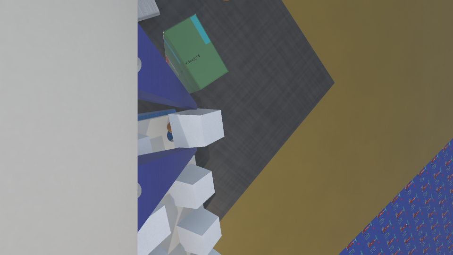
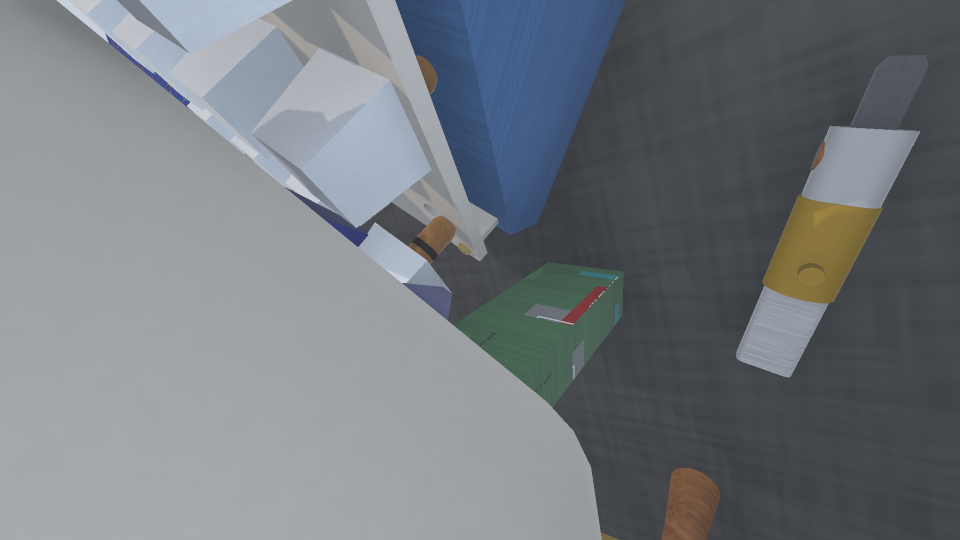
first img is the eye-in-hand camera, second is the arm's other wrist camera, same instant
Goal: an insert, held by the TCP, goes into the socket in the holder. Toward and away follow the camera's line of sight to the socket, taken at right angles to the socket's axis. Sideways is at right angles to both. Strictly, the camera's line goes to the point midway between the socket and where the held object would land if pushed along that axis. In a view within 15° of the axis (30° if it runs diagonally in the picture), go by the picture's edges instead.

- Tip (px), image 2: (447, 223)
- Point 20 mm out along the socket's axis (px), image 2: (395, 259)
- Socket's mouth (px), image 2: (435, 214)
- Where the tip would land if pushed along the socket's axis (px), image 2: (448, 222)
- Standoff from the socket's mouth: 0.2 mm
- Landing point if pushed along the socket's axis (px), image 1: (170, 127)
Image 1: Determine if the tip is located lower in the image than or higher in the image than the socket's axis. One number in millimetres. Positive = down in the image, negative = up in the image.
-5.8
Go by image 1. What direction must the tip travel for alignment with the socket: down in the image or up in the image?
Down
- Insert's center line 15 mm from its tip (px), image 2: (417, 257)
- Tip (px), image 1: (170, 127)
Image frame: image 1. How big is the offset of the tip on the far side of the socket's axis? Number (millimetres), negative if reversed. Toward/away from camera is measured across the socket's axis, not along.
-2.1
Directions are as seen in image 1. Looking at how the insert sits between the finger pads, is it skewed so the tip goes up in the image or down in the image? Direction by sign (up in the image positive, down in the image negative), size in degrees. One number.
0
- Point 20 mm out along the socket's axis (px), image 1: (192, 135)
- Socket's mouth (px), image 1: (172, 135)
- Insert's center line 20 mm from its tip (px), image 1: (190, 127)
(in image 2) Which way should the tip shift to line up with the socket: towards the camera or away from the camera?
Away
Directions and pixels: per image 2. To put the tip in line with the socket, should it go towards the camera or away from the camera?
Away
